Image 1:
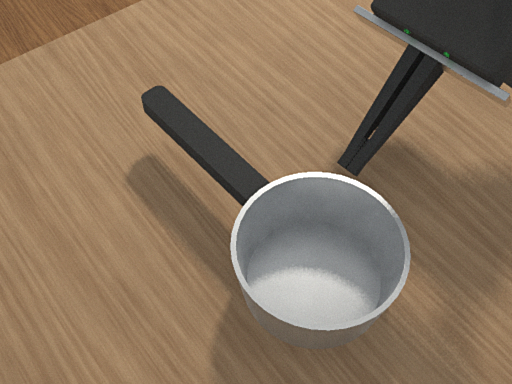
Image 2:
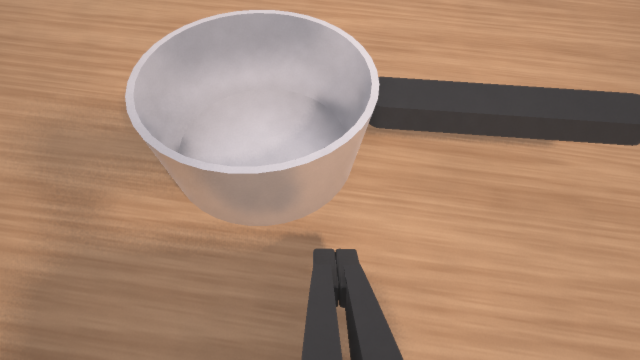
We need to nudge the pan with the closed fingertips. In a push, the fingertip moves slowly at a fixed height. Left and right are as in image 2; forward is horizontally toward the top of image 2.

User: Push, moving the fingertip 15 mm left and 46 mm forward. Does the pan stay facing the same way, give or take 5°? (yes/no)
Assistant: yes

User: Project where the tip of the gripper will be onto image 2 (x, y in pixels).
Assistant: (301, 170)

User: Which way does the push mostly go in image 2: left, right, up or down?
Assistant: up

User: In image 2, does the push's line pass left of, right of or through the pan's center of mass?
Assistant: Through it

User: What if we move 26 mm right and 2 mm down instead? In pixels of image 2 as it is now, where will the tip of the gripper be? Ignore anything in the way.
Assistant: (396, 260)

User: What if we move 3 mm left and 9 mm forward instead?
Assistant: (327, 237)

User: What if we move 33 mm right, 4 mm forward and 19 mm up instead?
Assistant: (423, 228)
